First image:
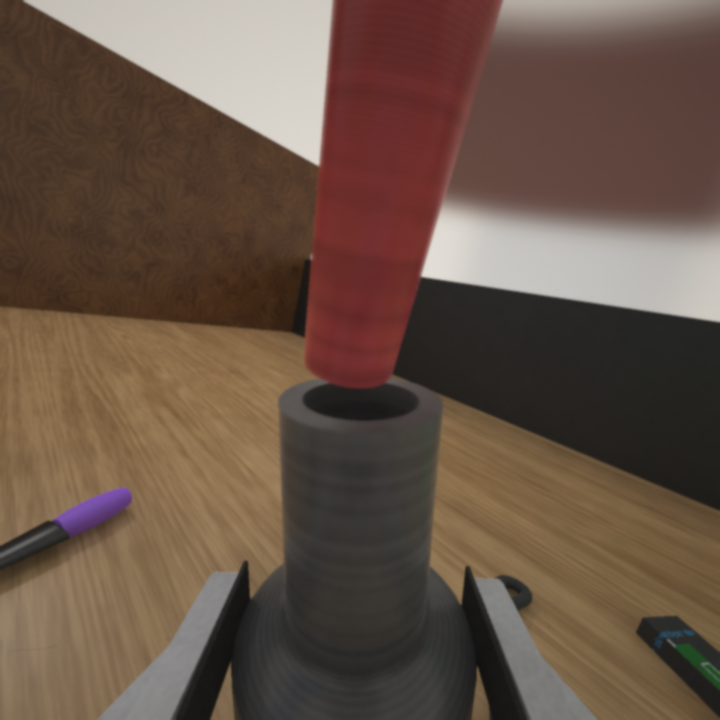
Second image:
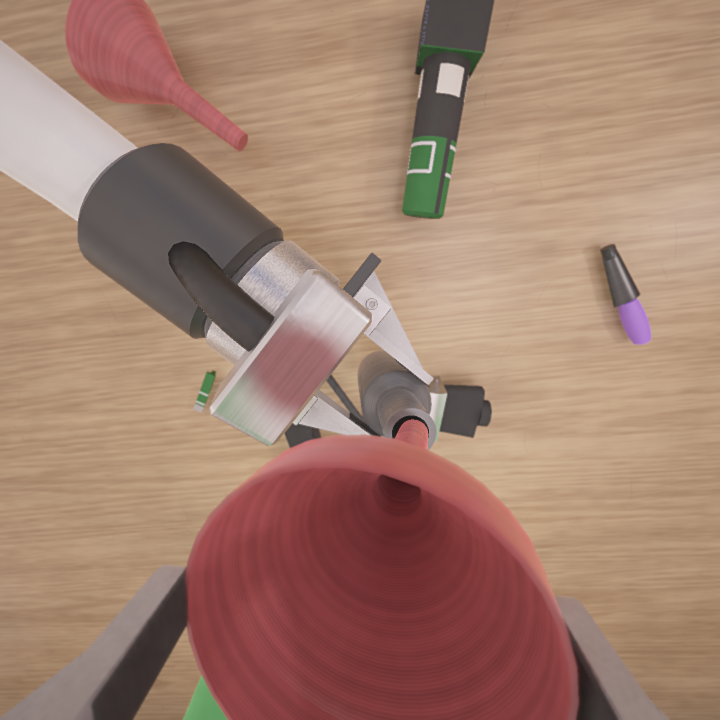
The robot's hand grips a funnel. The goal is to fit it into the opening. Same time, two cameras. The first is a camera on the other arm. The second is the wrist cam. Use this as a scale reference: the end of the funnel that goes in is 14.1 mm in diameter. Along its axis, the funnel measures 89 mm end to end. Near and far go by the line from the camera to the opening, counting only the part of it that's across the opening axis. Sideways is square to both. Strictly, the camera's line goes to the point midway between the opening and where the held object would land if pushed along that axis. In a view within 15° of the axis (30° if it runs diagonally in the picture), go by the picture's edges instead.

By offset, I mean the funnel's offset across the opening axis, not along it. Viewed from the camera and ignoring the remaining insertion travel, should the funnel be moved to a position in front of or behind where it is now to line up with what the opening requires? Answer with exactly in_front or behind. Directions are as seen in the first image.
behind

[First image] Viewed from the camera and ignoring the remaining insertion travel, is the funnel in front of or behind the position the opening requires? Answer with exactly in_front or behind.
in_front

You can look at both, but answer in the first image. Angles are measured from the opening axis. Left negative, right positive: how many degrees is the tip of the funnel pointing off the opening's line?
-9°

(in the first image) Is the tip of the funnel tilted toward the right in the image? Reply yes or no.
no

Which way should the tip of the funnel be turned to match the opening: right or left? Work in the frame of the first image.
Right

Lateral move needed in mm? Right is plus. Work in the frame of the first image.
1.7 mm

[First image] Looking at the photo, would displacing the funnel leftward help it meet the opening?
No

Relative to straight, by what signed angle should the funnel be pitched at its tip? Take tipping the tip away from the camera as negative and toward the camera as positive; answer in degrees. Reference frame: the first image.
+14°
